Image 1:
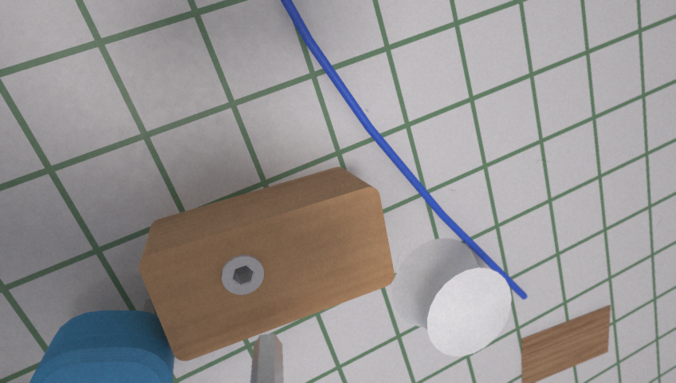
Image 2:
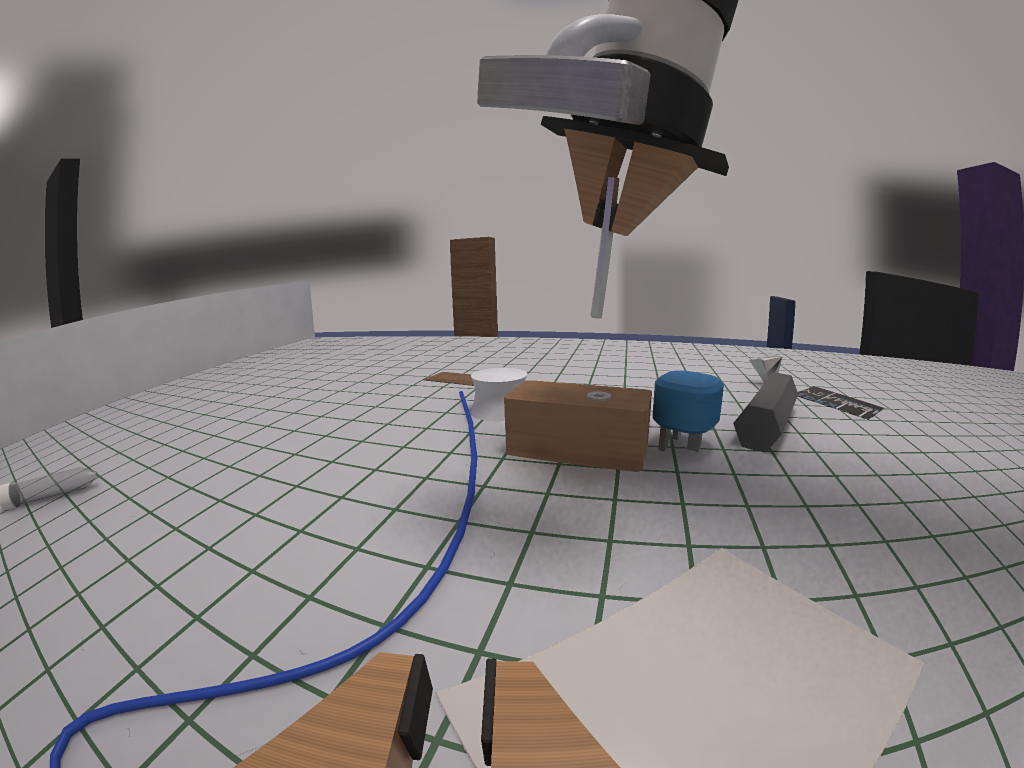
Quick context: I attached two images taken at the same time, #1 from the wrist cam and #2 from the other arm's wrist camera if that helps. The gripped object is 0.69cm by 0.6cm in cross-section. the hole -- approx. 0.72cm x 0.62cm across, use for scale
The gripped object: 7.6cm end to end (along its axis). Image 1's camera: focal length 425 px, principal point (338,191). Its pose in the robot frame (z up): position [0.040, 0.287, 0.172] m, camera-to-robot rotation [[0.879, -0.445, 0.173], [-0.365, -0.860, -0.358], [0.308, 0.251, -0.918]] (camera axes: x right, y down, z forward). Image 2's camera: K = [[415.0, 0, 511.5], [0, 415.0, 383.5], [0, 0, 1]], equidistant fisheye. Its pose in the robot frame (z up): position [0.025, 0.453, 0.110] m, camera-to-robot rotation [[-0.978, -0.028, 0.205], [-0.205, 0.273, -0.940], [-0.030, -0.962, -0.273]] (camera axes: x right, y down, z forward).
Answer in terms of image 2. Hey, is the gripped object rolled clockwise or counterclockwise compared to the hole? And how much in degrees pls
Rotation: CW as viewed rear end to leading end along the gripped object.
12.0° clockwise

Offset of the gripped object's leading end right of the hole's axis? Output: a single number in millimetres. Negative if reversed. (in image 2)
-2.5

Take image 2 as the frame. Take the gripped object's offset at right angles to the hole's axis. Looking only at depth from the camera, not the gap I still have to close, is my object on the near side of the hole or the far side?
It's on the near side.

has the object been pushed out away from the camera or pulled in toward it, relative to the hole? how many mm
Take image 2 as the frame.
pulled in toward the camera, 2.4 mm

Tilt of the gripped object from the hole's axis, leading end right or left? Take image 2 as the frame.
left

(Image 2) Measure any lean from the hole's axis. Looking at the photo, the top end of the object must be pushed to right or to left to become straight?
left

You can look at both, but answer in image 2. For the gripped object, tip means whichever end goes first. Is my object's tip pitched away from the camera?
Yes.

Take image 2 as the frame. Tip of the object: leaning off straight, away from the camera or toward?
Away
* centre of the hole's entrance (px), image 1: (243,275)
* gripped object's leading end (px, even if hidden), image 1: (267,344)
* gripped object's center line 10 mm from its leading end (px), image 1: (267,370)
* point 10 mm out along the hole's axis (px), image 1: (246,289)
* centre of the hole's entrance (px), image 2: (598,395)
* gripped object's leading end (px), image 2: (595,317)
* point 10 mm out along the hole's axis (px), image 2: (599,378)
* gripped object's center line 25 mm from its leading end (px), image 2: (602,272)
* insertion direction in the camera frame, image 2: [0.03, 0.96, 0.27]
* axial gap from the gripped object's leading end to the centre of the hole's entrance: 45.1 mm
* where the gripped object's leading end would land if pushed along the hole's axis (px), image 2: (594,396)
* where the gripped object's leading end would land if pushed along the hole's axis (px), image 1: (246,266)

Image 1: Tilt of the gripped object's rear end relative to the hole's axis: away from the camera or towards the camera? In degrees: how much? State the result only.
4.0° towards

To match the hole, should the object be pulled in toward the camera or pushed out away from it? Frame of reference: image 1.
Pushed out

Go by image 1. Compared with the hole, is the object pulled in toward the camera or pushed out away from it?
Pulled in
